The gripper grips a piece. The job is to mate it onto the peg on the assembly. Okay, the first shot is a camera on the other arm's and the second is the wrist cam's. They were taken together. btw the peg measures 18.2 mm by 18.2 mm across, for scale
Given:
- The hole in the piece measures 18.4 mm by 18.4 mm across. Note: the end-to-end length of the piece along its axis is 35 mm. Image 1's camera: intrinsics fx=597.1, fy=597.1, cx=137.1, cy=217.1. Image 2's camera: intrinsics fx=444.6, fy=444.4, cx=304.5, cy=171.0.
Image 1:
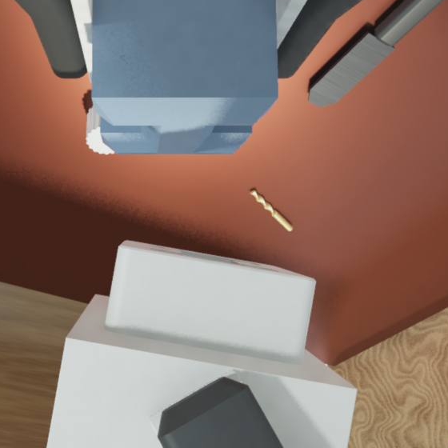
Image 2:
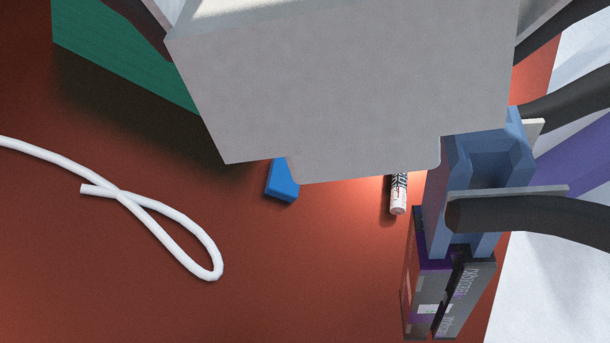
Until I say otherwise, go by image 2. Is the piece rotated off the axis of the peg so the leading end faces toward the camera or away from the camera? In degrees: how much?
Toward, 8 deg
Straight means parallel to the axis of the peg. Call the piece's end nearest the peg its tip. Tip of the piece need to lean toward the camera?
No
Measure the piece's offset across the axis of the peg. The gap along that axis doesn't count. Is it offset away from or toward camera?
Toward
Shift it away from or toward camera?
Away
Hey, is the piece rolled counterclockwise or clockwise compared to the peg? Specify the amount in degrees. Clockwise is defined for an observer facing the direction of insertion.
0 deg
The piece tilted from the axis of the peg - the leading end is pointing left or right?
Right
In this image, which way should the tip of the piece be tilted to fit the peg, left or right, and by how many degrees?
Left, 8 degrees
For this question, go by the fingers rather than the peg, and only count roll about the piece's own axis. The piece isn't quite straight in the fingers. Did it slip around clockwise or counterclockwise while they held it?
It slipped around clockwise, 2 degrees.
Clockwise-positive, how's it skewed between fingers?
+2°
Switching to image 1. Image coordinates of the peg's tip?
[178, 140]
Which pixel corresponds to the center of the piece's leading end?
[207, 257]
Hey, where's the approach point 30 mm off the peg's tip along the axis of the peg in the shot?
[181, 416]
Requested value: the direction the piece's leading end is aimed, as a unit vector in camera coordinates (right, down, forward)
[0.17, -0.99, 0.01]
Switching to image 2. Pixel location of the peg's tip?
[486, 132]
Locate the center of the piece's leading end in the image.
[362, 129]
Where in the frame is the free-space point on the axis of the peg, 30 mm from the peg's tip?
[523, 21]
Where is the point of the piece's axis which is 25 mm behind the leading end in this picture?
[341, 15]
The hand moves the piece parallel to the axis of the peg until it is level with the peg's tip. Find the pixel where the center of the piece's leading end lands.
[363, 162]
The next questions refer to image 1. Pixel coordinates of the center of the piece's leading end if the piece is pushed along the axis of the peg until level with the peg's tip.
[206, 183]
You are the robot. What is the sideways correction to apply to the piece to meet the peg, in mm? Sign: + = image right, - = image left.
-4 mm
